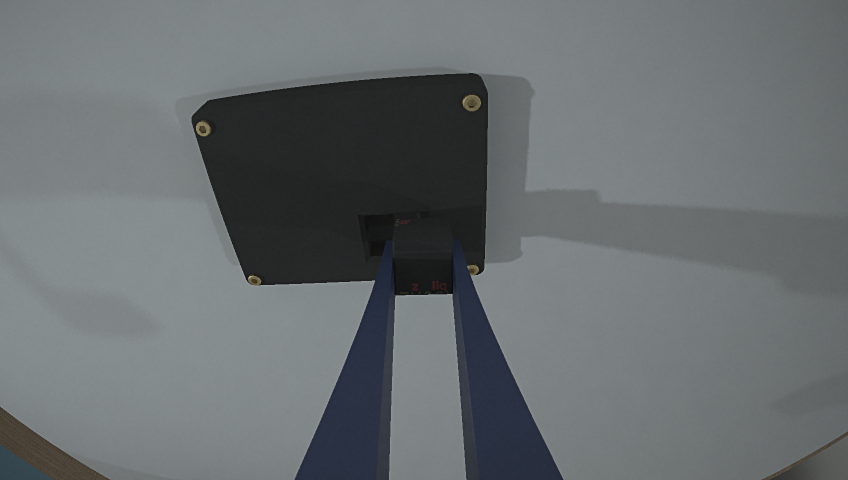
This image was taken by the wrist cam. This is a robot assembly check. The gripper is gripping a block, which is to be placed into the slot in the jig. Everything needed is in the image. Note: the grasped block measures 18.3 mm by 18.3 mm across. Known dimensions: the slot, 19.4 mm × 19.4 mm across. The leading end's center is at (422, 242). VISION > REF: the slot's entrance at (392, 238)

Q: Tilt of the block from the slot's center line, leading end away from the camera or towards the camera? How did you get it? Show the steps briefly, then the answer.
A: Leading end at (422, 242)
20 mm back along its center line: (423, 263)
If it were straight, that would be at (423, 280)
The difference has a component of 15.6 px towards the camera
At about 2.35 px/mm, that's 15.6 / 2.35 = 6.6 mm
Its back end leans asin(6.6 / 20) = 19° that way, so its leading end points away from the camera
So: away
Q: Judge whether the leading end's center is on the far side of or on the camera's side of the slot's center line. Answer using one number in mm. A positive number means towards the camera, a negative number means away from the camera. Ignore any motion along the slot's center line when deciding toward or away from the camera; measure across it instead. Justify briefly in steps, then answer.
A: Leading end at (422, 242), slot at (392, 238)
Gap along the axis ≈ 7.9 mm
Pushed straight in, it lands at (422, 229)
Its miss has a component of 9.4 px towards the camera
Scale that way ≈ 2.15 px/mm
Offset = 9.4 / 2.15 = 4.4 mm
So: +4.4
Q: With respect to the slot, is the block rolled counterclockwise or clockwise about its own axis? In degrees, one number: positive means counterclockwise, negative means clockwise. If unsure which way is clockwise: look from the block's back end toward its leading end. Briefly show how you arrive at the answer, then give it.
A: Across its leading end, its midline runs from (398, 243) to (446, 242)
Matched to the slot, that would run from (398, 244) to (446, 241)
So it's rolled about 2° clockwise
So: -2
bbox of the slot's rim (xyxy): [363, 215, 419, 259]
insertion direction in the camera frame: [-0.02, -0.61, 0.79]
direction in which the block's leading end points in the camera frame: [-0.01, -0.31, 0.95]
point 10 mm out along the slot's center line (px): (391, 255)
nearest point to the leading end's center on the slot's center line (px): (391, 251)
